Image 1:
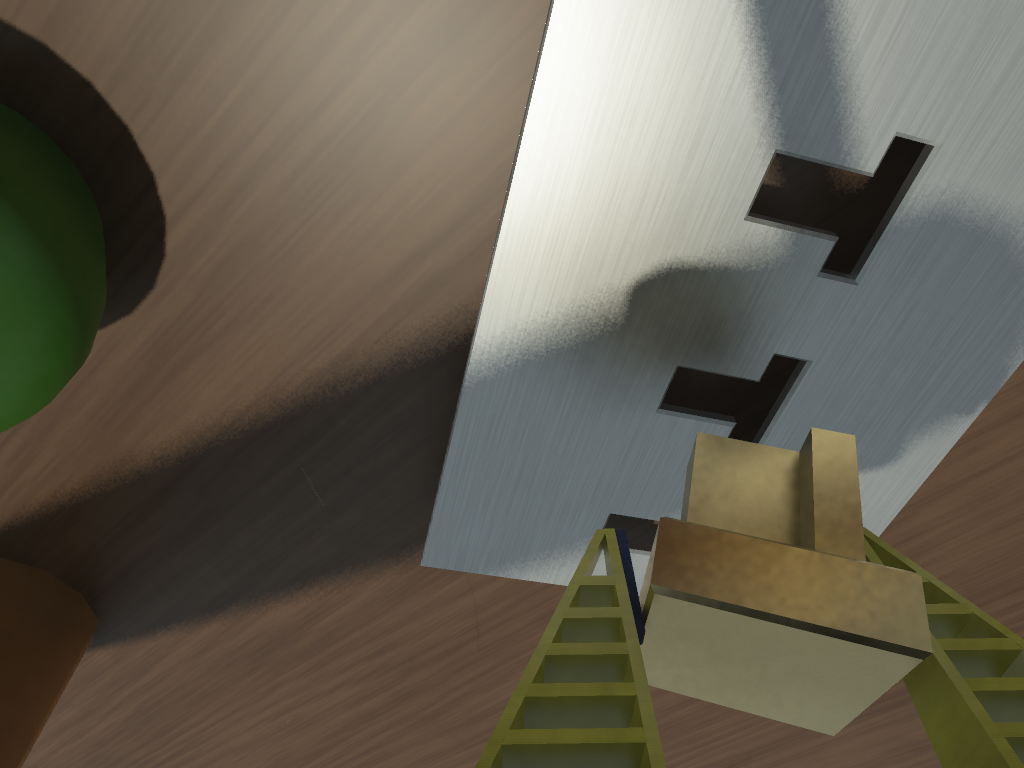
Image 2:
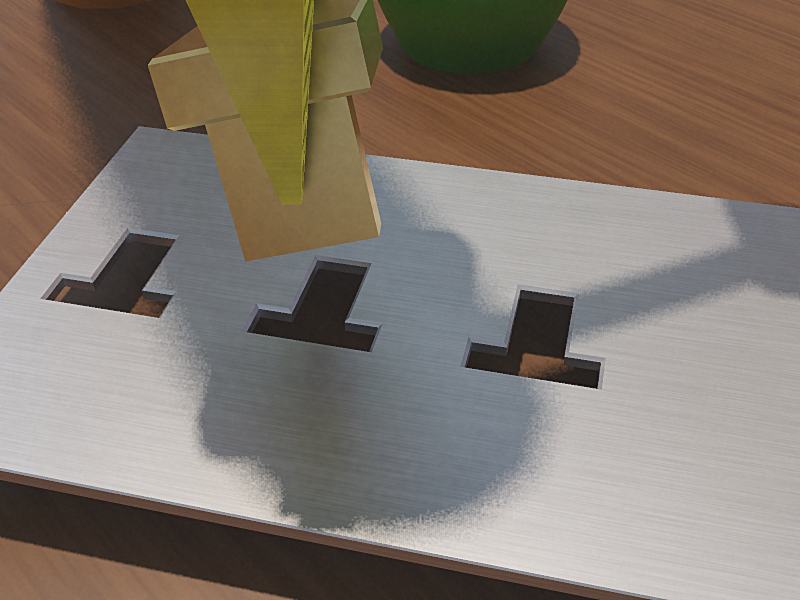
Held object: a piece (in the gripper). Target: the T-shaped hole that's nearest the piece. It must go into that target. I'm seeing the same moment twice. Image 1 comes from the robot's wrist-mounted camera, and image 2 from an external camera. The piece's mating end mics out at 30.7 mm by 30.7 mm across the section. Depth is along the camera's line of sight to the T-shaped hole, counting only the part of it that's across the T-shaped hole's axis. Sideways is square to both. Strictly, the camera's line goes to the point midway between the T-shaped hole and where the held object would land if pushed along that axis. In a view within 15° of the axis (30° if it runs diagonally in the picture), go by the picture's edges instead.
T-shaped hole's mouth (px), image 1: (725, 400)
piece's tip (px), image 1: (760, 463)
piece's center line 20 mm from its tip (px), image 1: (757, 538)
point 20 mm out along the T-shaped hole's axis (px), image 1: (748, 452)
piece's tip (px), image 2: (319, 225)
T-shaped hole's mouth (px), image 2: (325, 298)
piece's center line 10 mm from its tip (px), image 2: (309, 185)
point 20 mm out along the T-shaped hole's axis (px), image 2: (320, 235)
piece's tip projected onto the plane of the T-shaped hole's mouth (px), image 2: (325, 302)
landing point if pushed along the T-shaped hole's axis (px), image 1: (730, 400)
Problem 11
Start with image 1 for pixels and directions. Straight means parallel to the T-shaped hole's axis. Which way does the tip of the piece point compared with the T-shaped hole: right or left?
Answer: Right
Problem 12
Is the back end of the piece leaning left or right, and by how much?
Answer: Left, 20°
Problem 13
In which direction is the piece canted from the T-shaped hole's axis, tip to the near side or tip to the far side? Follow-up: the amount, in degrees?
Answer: 2 deg to the near side
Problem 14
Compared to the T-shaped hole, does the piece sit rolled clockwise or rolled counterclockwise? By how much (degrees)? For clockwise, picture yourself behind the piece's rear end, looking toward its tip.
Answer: 13 deg counterclockwise
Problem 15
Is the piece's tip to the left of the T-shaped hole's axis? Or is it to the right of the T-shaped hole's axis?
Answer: right
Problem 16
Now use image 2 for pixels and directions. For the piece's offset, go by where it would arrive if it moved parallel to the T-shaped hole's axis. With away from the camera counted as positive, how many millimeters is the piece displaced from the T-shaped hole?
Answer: -1.4 mm
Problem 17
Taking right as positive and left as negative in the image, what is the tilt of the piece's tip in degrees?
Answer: 10°
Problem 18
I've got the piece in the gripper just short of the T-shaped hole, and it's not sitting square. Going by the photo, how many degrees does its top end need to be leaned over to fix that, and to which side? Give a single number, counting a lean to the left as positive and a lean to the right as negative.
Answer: -10°
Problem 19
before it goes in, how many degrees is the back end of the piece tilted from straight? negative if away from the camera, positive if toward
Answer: -18°
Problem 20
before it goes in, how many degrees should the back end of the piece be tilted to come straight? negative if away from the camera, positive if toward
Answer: +18°
